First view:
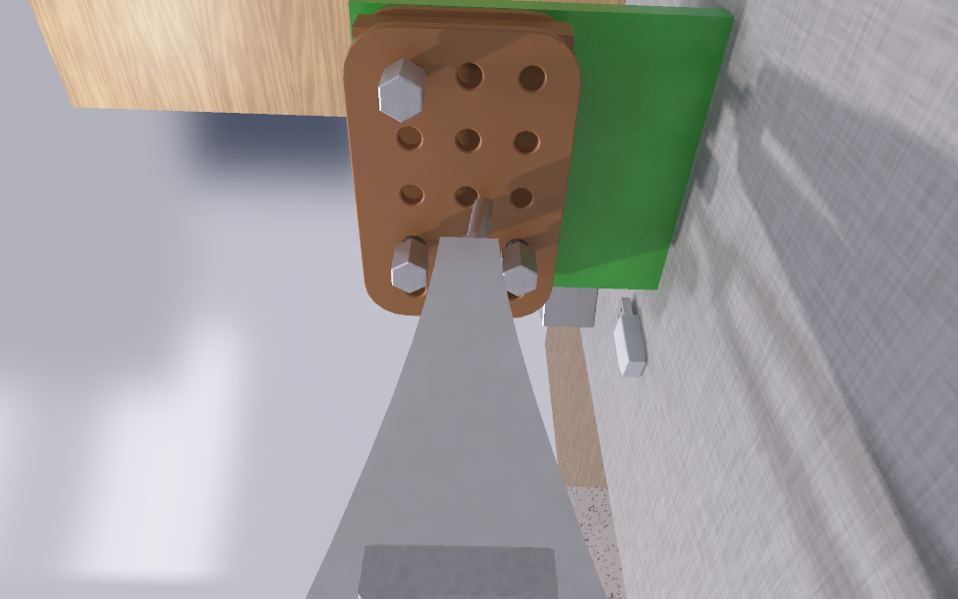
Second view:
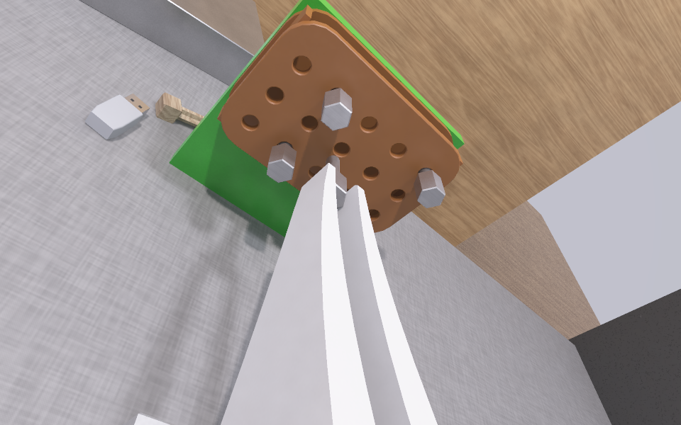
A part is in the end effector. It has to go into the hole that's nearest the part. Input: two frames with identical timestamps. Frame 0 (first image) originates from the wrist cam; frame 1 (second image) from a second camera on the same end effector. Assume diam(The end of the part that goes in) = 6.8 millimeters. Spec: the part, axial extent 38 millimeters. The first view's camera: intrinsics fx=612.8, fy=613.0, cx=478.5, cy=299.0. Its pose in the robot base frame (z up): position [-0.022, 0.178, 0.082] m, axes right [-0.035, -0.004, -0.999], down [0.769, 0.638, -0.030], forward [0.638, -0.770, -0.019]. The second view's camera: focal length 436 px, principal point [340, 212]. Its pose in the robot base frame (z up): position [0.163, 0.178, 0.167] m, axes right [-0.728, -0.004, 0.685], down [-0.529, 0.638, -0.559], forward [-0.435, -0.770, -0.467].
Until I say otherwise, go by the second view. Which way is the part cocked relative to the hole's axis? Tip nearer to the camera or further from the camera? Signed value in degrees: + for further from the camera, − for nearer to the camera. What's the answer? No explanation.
9.4

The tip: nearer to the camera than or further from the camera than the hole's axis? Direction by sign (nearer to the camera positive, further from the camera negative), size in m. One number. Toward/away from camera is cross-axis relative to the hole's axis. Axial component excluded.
-0.0043

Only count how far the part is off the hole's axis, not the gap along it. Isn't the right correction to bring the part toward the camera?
Yes

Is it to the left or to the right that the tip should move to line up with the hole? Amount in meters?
Right, 0.0041 m

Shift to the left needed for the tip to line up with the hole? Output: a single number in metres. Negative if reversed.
-0.0041
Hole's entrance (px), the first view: [466, 197]
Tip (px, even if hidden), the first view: [484, 203]
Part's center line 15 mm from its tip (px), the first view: [478, 231]
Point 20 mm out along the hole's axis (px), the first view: [465, 228]
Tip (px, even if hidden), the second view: [332, 161]
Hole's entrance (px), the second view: [341, 149]
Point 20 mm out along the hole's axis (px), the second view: [341, 172]
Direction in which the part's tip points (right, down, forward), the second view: [0.00, -0.50, 0.86]
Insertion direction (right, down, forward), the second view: [0.00, -0.64, 0.77]
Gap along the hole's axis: 0.0038 m
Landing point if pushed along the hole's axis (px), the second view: [333, 157]
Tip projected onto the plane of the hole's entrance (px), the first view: [484, 198]

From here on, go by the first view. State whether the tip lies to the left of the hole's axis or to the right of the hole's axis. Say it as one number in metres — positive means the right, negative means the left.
0.0060

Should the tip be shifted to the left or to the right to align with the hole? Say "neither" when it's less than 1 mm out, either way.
Left
